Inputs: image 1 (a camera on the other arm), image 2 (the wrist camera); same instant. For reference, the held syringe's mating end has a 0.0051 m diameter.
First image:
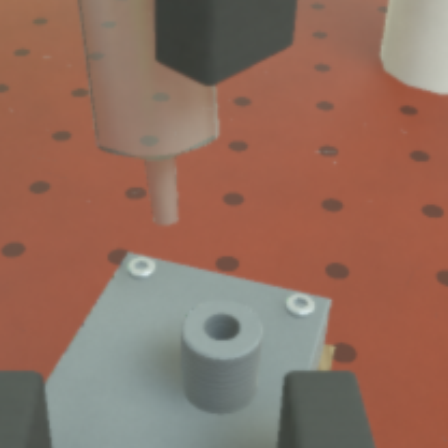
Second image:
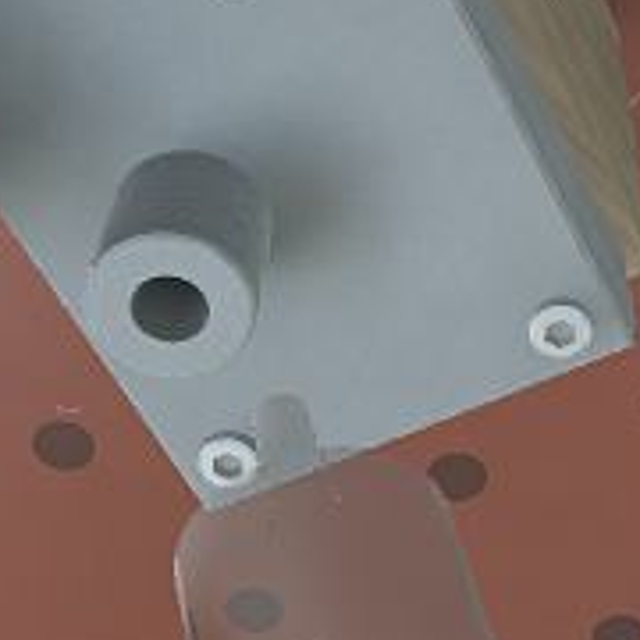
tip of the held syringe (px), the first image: (165, 220)
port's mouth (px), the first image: (221, 326)
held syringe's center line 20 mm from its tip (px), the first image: (153, 99)
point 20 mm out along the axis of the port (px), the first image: (225, 237)
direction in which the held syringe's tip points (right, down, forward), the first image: [0.07, 0.92, 0.40]
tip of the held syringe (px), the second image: (279, 414)
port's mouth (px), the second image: (169, 309)
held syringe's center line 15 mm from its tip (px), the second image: (317, 560)
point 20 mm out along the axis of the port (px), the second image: (133, 452)
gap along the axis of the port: 18.9 mm
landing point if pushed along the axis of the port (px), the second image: (298, 282)
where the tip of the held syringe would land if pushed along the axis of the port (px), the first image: (167, 304)

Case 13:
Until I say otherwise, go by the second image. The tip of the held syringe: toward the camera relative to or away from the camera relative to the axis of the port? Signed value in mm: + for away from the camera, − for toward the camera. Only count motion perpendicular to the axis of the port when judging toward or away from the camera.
-5.0

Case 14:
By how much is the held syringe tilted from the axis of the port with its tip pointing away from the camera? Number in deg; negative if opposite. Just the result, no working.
-4.5

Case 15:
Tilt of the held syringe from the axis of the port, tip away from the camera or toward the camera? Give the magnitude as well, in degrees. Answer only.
toward, 4.5°

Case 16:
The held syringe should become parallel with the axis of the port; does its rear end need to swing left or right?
left

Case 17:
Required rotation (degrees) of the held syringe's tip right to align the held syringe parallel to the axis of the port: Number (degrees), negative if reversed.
15.8
